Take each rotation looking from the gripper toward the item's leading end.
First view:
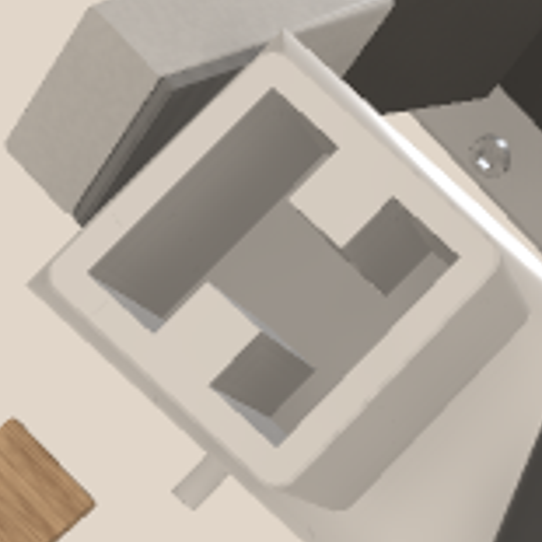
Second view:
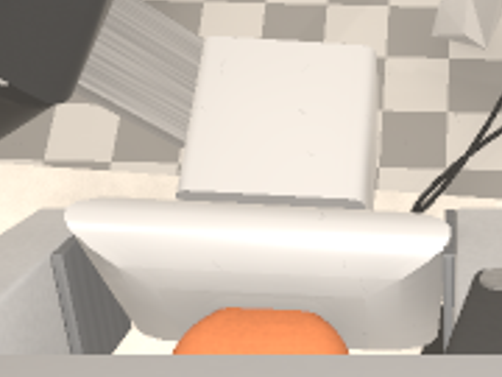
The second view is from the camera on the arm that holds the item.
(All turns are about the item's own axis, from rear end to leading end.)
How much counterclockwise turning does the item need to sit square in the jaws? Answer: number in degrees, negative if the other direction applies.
+4
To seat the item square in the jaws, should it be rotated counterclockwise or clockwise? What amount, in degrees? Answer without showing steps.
Counterclockwise, 4°
